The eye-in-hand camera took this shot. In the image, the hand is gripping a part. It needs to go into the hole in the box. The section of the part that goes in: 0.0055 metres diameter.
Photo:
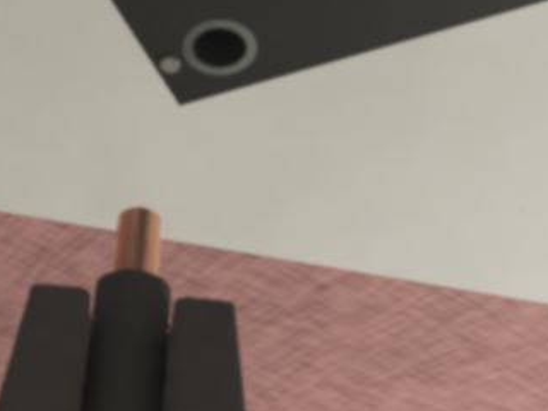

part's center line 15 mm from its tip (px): (130, 319)
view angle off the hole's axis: 44.8°
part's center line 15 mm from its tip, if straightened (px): (130, 319)
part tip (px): (140, 215)
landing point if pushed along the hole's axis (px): (143, 183)
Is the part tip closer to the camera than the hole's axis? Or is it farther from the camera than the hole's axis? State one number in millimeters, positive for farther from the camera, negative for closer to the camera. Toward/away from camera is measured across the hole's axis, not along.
23.9
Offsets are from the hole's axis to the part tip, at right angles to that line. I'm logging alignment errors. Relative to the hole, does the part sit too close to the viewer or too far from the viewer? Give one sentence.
It sits too far from the viewer.
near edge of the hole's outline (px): (221, 27)
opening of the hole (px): (219, 47)
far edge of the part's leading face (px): (139, 224)
